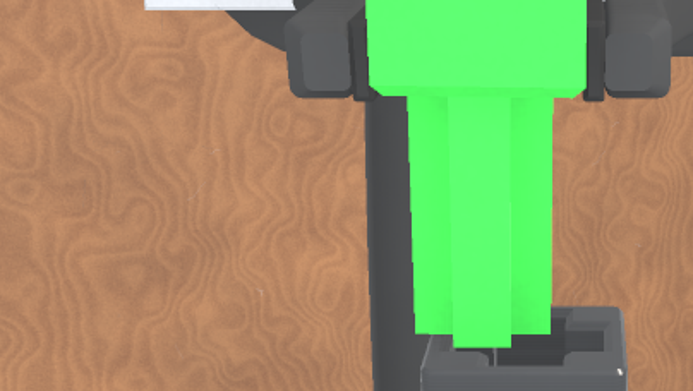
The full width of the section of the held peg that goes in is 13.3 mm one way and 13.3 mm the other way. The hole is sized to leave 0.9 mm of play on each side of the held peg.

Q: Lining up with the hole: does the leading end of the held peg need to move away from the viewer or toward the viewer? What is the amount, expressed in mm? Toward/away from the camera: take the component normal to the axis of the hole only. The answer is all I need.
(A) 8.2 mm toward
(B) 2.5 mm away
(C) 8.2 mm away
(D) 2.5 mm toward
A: D

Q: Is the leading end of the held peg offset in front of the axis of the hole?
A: no

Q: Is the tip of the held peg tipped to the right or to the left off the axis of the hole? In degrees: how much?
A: 1 deg left
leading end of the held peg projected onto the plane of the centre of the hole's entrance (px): (484, 328)
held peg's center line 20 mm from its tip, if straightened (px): (476, 123)

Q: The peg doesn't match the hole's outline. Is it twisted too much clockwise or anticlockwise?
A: anticlockwise

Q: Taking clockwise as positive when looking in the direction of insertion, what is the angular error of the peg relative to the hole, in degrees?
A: -3°
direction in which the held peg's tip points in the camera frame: [-0.02, 0.91, 0.41]
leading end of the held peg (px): (483, 325)

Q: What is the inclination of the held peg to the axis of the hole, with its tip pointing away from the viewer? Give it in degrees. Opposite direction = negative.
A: -1

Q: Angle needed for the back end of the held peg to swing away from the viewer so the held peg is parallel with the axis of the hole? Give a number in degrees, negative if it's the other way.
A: -1

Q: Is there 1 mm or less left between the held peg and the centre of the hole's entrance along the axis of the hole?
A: yes
